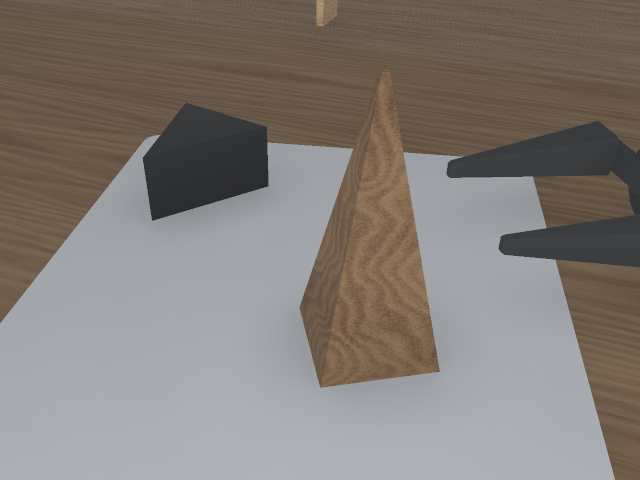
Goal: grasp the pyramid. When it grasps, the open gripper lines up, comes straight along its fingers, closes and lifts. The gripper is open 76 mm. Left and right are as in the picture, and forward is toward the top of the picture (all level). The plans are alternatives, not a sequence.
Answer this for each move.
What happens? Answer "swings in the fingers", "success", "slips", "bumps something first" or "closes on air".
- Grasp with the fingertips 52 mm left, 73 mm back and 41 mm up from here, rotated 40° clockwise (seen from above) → slips
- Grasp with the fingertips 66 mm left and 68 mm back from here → success
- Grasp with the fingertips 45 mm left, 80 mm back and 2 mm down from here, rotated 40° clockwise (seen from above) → slips
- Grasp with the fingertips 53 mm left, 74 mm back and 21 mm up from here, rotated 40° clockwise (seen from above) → slips
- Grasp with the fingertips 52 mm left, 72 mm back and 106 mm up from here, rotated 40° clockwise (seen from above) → closes on air
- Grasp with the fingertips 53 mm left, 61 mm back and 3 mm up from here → success
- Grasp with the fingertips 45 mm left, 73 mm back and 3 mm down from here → success
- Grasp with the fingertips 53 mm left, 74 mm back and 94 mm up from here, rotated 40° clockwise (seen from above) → closes on air
